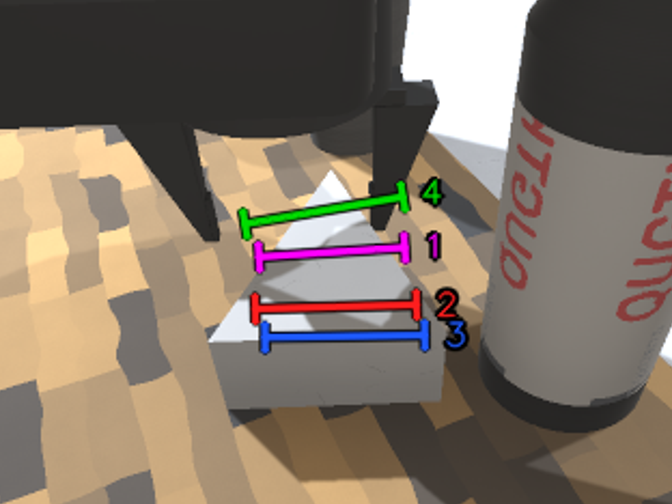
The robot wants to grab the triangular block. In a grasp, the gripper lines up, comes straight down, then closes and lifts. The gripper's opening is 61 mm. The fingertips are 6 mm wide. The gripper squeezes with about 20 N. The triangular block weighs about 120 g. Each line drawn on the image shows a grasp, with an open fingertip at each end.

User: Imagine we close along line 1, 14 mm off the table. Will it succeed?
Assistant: Yes.
